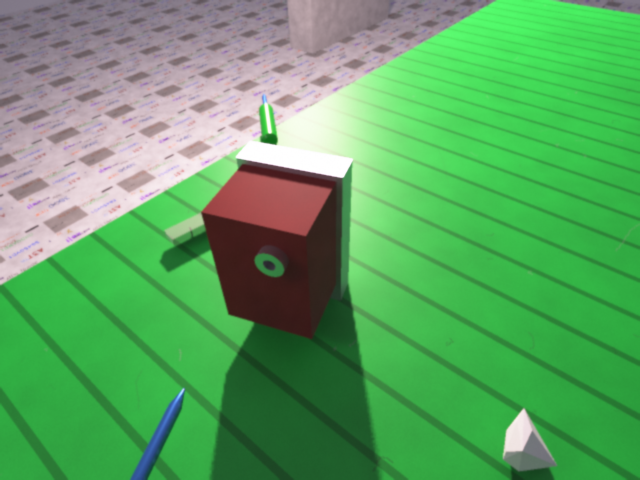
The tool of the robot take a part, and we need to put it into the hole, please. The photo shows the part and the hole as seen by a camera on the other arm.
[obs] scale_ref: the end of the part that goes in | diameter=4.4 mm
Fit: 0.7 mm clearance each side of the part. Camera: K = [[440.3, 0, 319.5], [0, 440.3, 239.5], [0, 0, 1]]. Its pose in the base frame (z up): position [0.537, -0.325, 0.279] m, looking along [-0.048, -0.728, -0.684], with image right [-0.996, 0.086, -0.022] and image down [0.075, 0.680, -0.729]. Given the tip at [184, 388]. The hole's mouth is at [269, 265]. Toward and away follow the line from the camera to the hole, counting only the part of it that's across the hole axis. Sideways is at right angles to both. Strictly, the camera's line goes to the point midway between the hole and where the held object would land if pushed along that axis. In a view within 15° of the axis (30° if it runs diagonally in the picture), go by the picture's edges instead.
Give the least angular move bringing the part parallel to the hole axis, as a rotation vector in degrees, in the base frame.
[-3, 2, -8]

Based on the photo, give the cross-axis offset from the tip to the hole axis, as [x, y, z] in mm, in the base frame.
[-4.7, 2.2, 4.0]

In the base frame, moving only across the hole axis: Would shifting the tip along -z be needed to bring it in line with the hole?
no

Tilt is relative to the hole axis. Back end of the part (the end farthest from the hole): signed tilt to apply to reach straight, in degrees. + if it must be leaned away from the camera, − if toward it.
6.8°

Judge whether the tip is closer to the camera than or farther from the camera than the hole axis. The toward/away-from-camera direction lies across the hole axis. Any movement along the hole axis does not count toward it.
farther

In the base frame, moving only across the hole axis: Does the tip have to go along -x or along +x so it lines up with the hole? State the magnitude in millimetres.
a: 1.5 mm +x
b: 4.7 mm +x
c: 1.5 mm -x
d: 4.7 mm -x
d

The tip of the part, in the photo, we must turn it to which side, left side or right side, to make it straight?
right

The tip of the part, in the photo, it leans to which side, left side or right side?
left
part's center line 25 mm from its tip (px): [145, 466]
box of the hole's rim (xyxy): [262, 260, 275, 270]
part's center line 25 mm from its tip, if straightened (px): [136, 465]
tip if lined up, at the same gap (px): [195, 387]
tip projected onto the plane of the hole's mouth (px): [258, 269]
